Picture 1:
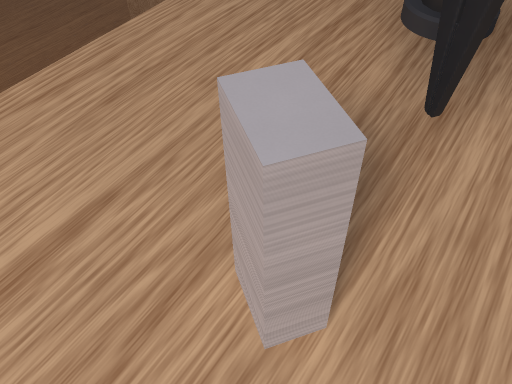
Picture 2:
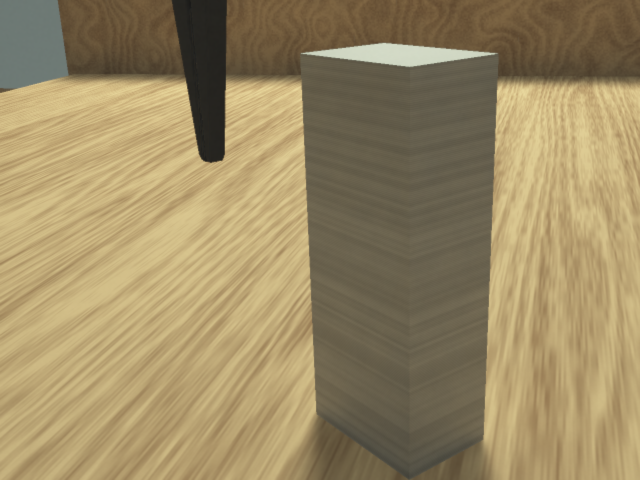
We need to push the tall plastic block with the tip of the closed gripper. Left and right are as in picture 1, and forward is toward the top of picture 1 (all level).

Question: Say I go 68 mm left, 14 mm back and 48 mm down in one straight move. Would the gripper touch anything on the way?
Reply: Yes
